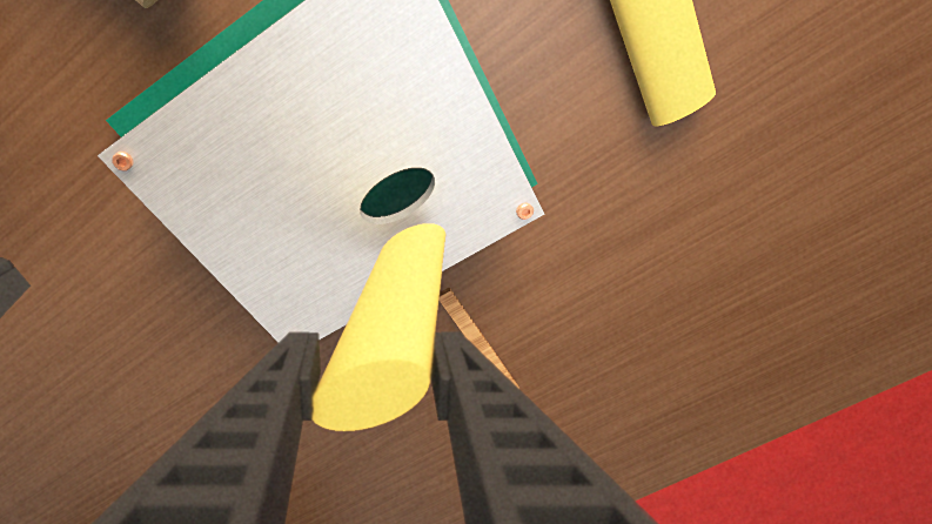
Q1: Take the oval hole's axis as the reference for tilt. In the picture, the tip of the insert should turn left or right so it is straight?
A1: left

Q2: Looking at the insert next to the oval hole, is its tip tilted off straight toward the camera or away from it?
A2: Its tip is tilted off away from the camera.

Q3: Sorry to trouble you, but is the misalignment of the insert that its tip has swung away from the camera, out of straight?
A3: Yes

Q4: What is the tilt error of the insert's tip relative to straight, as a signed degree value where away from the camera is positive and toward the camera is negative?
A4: +12°

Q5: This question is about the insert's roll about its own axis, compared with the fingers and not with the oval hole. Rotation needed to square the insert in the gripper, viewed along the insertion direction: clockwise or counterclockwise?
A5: Clockwise

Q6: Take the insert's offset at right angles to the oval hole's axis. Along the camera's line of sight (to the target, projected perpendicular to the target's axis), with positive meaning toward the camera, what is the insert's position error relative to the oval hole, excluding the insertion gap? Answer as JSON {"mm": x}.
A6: {"mm": -14.9}

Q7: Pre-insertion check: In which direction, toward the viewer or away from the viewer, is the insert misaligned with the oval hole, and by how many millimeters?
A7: Away from the viewer, 14.9 mm
